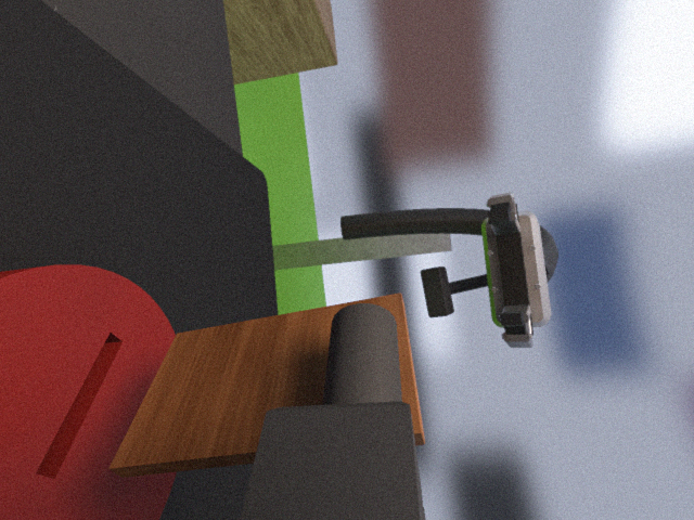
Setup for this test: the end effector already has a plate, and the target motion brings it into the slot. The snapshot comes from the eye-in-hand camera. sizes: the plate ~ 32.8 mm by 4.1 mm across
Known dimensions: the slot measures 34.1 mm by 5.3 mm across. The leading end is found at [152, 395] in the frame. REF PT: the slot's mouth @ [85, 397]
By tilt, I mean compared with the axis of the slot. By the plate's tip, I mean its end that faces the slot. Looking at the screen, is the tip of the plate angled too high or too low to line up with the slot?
Too low

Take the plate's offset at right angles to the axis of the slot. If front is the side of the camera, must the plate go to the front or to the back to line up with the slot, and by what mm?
To the back, 4.4 mm.

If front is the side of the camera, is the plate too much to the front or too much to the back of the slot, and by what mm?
Too much to the front, 4.4 mm.

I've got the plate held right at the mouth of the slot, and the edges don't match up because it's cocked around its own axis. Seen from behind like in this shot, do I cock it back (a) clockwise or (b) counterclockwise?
b

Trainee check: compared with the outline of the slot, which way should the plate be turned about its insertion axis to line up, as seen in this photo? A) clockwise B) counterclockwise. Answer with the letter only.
B

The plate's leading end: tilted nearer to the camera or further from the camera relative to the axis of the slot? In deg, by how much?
3° further

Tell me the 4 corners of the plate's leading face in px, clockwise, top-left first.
[176, 333], [184, 343], [121, 477], [107, 468]

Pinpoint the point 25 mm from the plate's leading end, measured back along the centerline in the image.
[254, 379]

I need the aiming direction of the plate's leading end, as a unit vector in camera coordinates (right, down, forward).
[-0.97, 0.20, 0.17]

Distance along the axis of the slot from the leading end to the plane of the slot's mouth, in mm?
21.8 mm

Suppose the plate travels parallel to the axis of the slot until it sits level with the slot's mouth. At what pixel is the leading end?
[69, 400]

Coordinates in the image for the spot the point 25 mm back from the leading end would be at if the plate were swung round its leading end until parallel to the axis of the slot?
[257, 389]
